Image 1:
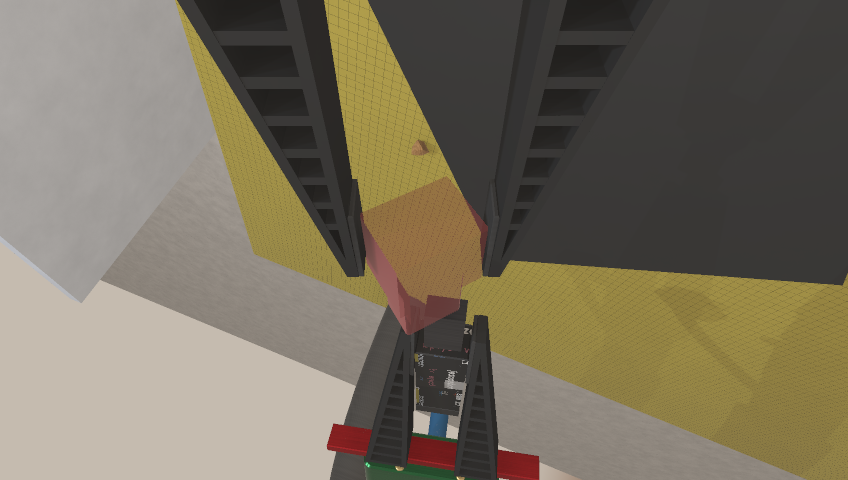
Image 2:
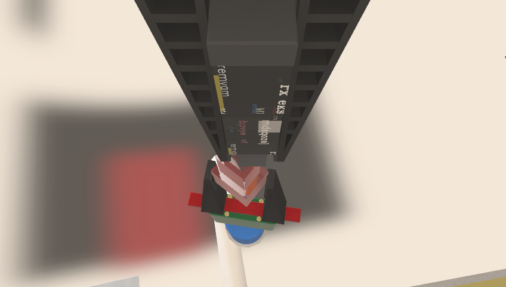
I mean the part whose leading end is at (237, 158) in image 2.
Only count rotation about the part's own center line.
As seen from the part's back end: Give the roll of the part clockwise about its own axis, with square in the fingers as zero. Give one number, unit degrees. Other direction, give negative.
-30

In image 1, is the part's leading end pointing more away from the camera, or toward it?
Away

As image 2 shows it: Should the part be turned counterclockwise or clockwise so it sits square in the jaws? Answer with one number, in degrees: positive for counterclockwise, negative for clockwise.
+30

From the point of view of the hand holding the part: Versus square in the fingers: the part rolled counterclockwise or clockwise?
Counterclockwise

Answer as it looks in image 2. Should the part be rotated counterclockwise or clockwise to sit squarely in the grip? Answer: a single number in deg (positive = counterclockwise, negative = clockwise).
+30
